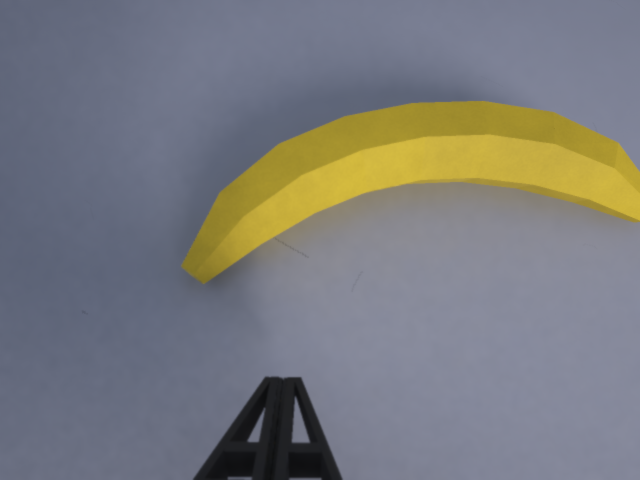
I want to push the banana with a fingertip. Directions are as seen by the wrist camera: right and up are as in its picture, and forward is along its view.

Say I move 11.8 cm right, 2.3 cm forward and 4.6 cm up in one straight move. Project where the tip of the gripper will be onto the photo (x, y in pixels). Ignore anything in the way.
[628, 224]

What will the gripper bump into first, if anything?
Nothing
